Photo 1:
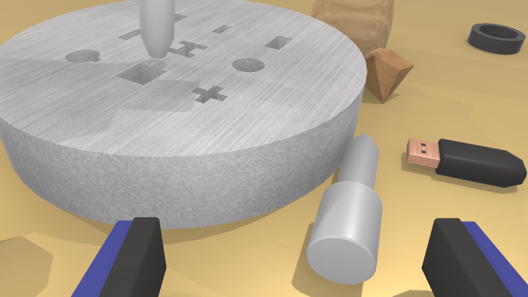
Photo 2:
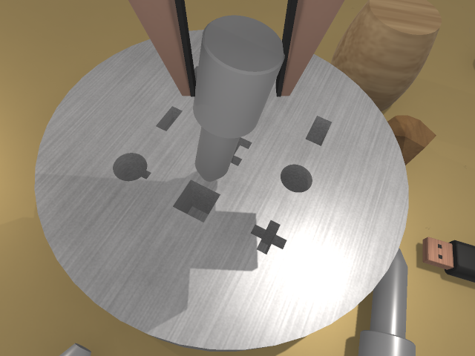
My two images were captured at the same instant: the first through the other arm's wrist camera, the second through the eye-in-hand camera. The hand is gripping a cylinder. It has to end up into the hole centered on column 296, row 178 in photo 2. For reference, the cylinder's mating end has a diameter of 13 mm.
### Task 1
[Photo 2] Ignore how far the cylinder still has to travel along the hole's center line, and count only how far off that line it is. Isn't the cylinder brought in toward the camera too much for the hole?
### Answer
Yes

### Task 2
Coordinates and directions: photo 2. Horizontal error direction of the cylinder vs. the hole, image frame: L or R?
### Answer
L

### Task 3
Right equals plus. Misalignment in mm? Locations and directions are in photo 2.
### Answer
-35 mm

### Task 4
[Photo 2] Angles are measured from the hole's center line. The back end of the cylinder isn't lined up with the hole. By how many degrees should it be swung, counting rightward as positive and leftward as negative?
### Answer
-6°
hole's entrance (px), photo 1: (248, 64)
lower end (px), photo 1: (157, 54)
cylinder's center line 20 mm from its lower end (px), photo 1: (157, 5)
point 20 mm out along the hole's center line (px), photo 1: (249, 17)
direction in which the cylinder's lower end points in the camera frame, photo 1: [-0.15, 0.79, 0.59]
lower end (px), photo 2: (209, 174)
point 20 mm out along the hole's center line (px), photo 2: (310, 151)
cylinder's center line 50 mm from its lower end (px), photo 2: (233, 83)
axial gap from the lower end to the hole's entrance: 0.4 cm
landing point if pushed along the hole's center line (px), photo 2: (209, 178)
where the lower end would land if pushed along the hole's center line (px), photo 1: (158, 63)
